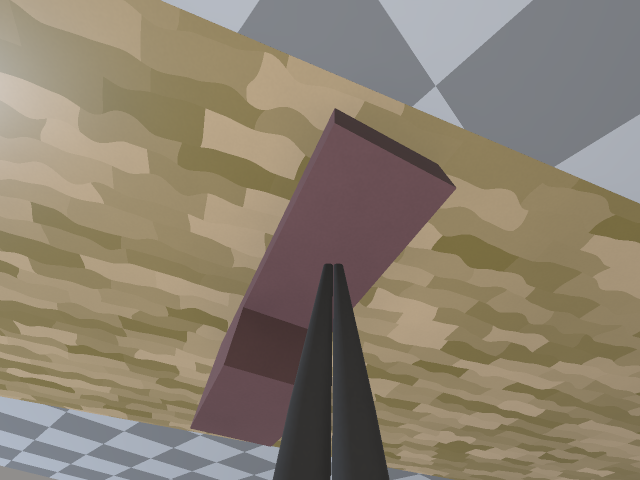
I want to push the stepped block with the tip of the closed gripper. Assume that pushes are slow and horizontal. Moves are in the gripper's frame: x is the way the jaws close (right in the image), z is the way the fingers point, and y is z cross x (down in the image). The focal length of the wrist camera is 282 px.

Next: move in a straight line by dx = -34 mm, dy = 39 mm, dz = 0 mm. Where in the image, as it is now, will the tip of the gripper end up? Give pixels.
[239, 351]

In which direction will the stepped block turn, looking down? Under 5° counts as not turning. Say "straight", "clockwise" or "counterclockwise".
counterclockwise

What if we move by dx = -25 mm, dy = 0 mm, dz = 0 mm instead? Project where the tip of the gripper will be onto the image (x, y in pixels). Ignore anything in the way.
[245, 273]

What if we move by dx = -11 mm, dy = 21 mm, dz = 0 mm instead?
[298, 322]

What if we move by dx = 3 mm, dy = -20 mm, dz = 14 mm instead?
[343, 186]

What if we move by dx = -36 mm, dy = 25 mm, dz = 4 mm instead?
[229, 317]
